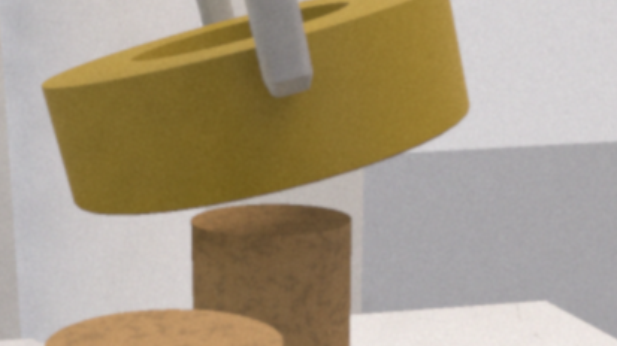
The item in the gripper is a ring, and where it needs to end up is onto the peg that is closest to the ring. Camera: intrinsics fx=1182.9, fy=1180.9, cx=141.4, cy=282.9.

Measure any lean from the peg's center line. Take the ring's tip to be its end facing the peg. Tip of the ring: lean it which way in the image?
Left
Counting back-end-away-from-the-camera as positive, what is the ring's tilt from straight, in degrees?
-2 degrees
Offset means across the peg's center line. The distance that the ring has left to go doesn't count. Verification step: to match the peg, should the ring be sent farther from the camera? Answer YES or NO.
NO
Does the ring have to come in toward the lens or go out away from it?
in
